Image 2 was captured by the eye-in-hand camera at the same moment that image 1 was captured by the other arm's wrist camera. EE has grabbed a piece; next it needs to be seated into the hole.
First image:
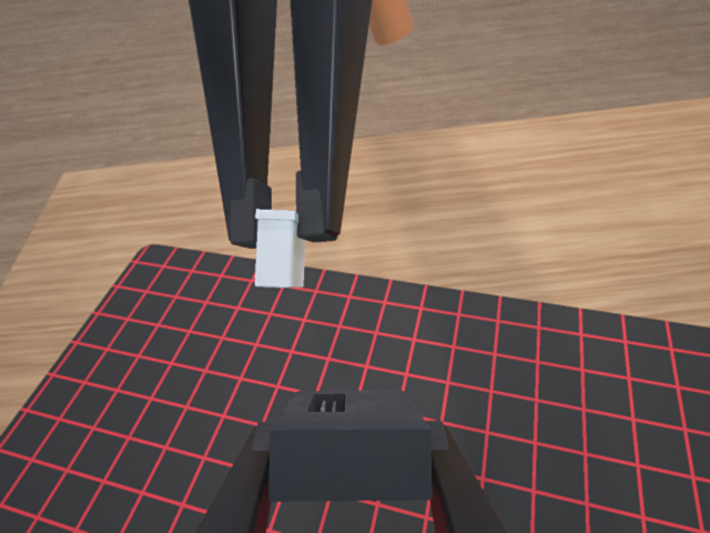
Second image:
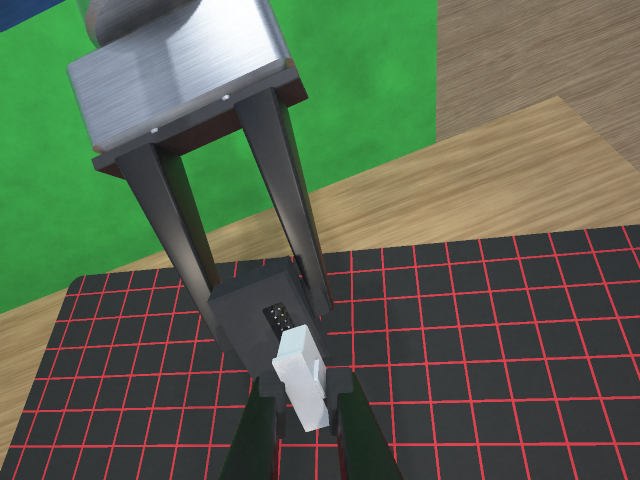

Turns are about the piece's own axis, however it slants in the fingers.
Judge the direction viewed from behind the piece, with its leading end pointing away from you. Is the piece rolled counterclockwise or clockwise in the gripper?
Counterclockwise
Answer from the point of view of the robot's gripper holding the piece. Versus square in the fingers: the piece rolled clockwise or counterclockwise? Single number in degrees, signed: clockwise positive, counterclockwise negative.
-20
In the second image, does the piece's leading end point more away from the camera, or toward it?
Away
